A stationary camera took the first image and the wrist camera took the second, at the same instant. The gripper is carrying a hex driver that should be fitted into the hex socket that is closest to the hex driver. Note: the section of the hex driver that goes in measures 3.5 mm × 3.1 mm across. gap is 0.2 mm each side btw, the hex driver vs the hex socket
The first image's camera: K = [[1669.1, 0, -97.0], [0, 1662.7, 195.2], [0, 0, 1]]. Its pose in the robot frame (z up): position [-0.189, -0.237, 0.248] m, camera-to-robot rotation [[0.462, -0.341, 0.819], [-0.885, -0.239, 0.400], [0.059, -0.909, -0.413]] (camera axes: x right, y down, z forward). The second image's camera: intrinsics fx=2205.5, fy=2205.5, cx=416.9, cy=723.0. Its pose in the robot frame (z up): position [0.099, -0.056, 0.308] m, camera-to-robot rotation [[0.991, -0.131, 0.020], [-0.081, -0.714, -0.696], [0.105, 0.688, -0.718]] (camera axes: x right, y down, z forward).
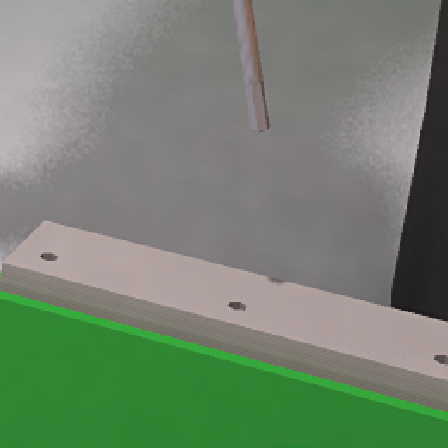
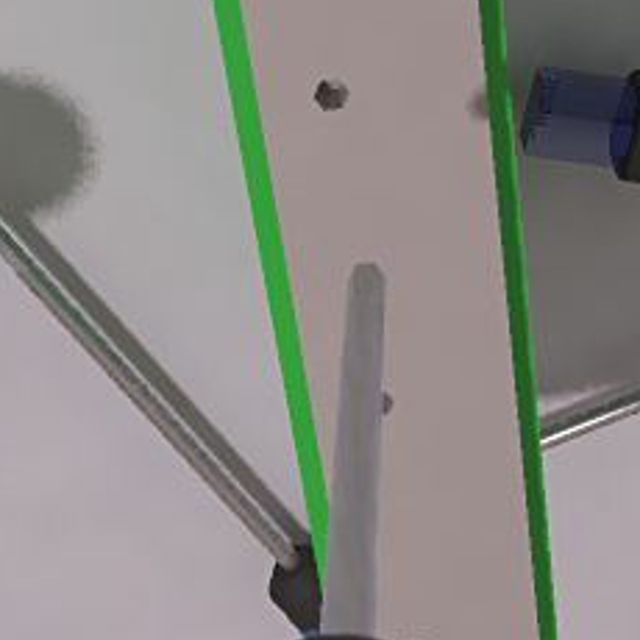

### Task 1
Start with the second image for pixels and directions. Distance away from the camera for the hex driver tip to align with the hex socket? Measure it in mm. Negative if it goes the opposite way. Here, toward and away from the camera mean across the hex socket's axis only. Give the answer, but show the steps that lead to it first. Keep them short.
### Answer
The second image: tip at [366, 278], hex socket at [331, 94]
The first image: tip at [260, 129], hex socket at [237, 306]
Let g be the gap along the axis, d the offset away from the second image's camera, and s the offset to the right in the second image
s ≈ 0.5 mm
In the second image it looks 16.5 mm out along the axis: 0.47 g + 0.88 d = 16.5
In the first image it looks 33.6 mm out along the axis: 0.89 g - 0.08 d + 0.44 s = 33.6
Solving: g = 37.4 mm, d = -1.2 mm
So: 1.2

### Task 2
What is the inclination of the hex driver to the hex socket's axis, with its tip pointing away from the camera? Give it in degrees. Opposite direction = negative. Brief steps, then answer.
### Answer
If it were straight, the hex driver would be seen about 33° from end-on
It's seen about 18° from end-on
Its tail end leans 33 - 18 = 15° nearer to the camera, so its tip points further from the camera
So: 15

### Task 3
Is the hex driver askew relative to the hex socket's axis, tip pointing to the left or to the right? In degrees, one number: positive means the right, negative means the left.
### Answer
4

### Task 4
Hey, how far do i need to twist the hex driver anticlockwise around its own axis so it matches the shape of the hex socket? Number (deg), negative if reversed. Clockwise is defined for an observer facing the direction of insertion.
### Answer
0

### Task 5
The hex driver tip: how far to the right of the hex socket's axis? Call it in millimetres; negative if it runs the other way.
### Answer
0.5
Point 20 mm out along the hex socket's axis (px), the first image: [252, 214]
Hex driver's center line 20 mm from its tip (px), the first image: [245, 29]
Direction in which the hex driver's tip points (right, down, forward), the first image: [0.21, 0.91, 0.35]
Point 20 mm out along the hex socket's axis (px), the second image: [347, 193]
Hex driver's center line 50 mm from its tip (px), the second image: [355, 491]
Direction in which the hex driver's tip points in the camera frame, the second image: [0.00, -0.48, 0.88]
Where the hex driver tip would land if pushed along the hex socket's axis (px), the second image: [335, 84]
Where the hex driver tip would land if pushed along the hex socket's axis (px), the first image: [232, 303]
